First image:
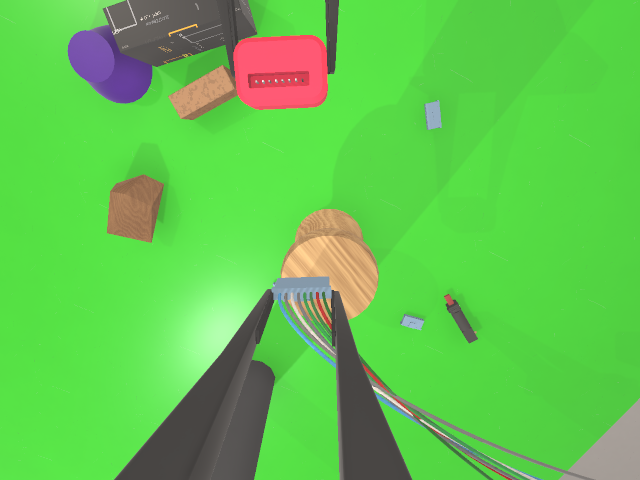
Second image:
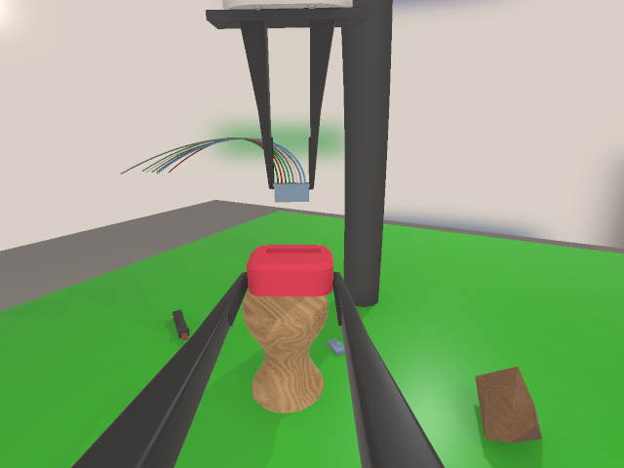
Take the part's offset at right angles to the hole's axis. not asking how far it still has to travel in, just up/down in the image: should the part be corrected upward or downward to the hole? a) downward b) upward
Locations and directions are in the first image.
b

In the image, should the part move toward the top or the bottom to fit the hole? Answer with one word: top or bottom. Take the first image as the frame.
top

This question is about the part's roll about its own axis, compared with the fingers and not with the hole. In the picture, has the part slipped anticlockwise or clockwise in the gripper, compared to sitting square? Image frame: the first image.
anticlockwise

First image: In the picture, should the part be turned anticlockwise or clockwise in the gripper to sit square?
clockwise

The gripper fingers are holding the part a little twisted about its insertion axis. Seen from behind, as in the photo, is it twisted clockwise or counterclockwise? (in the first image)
Counterclockwise

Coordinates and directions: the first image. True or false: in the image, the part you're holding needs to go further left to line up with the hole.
True

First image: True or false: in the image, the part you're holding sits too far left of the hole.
False

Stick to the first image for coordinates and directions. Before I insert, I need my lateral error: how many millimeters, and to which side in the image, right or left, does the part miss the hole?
10.0 mm, right
